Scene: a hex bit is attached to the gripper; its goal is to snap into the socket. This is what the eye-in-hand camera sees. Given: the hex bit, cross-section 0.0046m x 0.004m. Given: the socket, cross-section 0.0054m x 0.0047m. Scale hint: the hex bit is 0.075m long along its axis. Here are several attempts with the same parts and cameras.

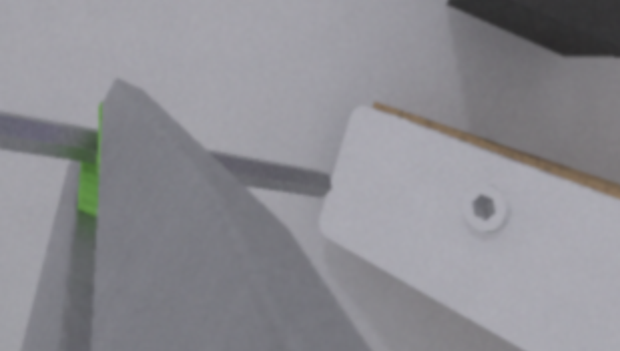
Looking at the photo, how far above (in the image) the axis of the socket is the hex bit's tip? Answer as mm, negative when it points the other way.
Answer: -2

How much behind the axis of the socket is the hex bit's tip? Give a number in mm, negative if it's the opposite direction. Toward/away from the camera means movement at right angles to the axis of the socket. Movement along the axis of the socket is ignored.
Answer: -1

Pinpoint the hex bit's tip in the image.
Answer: (321, 184)

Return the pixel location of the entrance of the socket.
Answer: (483, 207)

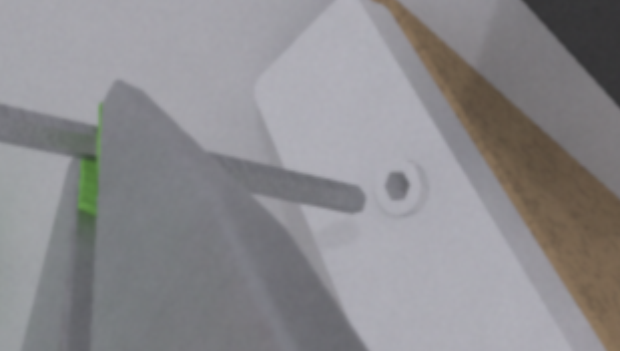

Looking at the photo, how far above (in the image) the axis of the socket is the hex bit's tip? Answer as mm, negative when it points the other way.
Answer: -4

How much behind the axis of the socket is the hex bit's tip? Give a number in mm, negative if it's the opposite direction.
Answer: 0

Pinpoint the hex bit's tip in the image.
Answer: (356, 200)

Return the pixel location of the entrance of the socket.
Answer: (397, 185)

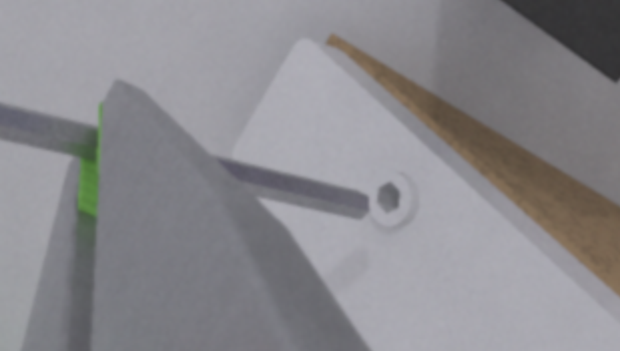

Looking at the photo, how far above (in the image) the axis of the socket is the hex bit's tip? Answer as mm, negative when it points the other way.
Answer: -2

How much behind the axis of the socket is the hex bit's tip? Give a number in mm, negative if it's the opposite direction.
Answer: -4

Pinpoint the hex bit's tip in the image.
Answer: (360, 205)

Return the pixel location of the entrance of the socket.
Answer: (388, 197)

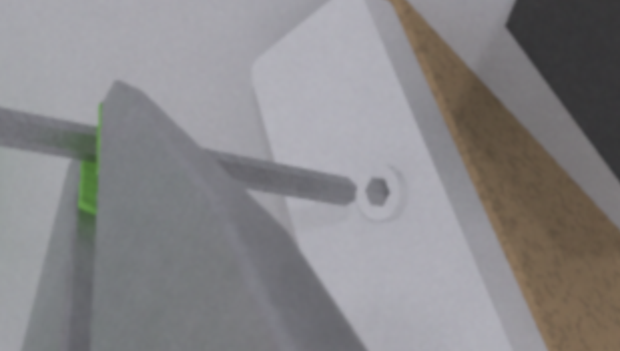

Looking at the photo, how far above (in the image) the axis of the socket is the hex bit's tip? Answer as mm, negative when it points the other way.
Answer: -1

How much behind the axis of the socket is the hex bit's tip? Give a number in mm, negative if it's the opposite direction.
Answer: -1

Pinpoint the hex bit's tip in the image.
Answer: (347, 191)

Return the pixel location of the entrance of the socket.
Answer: (377, 191)

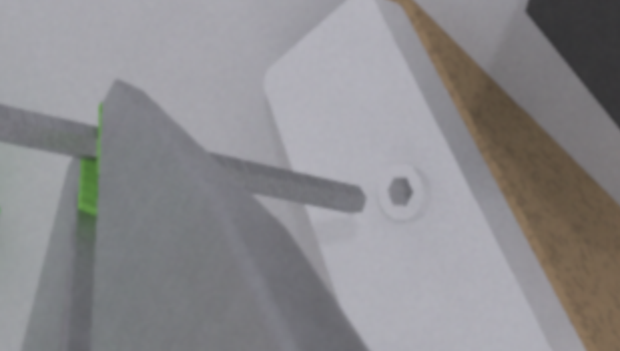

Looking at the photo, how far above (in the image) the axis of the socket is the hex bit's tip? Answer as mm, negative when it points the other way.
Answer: -3

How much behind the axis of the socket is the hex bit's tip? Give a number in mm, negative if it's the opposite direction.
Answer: -1

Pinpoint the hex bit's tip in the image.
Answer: (356, 200)

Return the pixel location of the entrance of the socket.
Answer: (400, 191)
